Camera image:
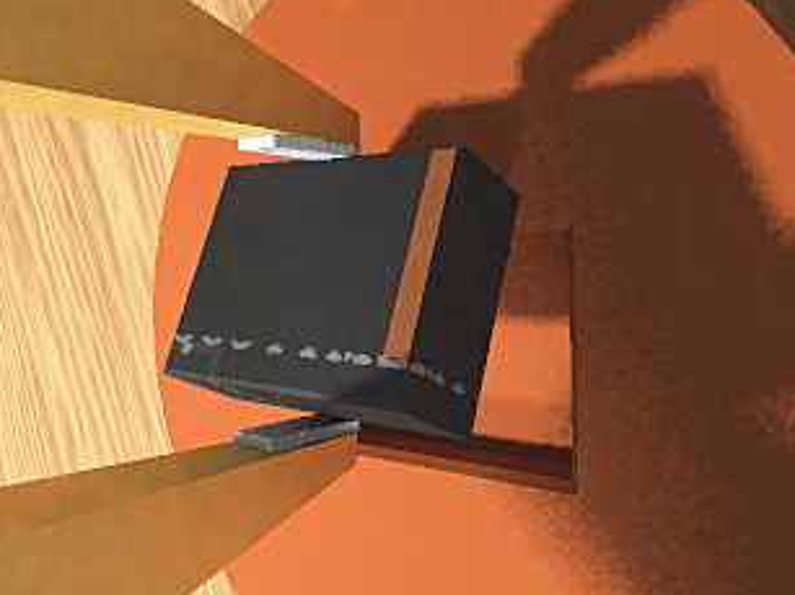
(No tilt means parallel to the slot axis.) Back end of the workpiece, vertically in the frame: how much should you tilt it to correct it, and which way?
21°, down
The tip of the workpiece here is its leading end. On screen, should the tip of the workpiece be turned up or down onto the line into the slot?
up
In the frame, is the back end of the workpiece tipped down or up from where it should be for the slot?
up
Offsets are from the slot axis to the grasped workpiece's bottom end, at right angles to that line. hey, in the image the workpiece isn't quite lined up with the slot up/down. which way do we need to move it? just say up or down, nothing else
down
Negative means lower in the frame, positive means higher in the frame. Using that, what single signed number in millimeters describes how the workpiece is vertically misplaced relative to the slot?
+9.0 mm
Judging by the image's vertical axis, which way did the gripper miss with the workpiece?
Up
